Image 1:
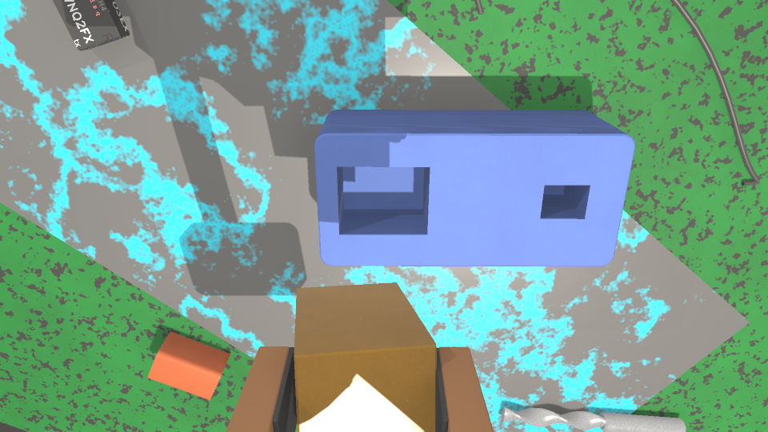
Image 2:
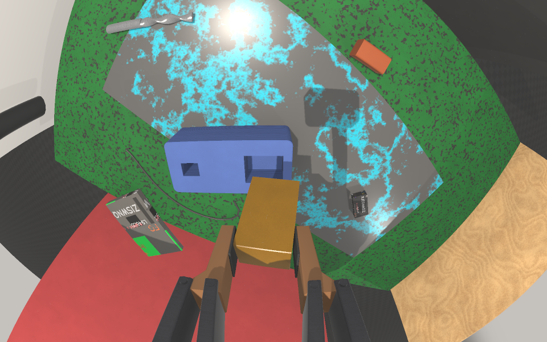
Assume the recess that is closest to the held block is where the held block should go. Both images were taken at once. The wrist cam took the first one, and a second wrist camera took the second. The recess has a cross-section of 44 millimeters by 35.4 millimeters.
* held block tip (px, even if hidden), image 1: [348, 321]
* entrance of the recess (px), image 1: [383, 201]
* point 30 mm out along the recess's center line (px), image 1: [383, 227]
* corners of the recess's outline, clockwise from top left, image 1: [336, 166], [430, 167], [427, 234], [339, 234]
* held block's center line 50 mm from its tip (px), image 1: [363, 382]
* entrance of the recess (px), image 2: [263, 169]
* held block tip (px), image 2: [276, 190]
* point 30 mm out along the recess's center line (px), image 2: [262, 184]
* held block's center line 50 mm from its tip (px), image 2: [265, 243]
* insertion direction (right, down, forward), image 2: [0.00, -0.49, 0.87]
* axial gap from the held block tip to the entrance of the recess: 71 mm
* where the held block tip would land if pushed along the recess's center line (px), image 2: [275, 153]
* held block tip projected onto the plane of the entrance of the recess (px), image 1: [356, 239]
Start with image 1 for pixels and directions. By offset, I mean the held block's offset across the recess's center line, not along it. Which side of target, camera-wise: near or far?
Far.
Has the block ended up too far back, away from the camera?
Yes
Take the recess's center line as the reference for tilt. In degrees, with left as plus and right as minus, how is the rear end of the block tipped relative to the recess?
-7.7°
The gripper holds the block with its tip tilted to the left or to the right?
The tip is tilted to the left.
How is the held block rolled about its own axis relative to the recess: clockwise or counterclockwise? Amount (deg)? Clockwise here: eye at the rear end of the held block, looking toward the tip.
0.0°
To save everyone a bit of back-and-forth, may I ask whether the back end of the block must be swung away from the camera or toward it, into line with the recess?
Away
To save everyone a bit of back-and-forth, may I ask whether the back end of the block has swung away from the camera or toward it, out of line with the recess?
Toward
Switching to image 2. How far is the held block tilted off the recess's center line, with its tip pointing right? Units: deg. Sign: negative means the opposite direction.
8.1
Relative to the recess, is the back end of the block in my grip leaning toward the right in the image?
No
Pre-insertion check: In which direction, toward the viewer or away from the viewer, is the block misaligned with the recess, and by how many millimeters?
Toward the viewer, 21 mm
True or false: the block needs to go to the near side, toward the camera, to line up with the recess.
False
